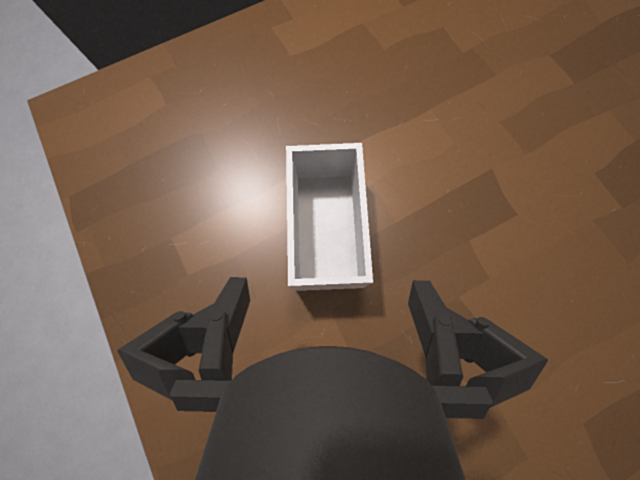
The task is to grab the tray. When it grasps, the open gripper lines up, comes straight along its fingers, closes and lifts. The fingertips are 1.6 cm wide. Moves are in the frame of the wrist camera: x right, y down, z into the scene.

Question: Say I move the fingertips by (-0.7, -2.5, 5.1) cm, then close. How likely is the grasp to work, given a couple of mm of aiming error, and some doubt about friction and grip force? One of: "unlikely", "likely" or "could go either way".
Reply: likely

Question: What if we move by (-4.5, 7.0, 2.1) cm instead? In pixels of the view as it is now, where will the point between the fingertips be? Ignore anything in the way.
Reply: (249, 408)

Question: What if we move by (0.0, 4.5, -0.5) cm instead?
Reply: (329, 386)

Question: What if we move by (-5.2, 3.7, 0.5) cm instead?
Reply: (226, 361)

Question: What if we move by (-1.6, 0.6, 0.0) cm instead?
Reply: (297, 304)
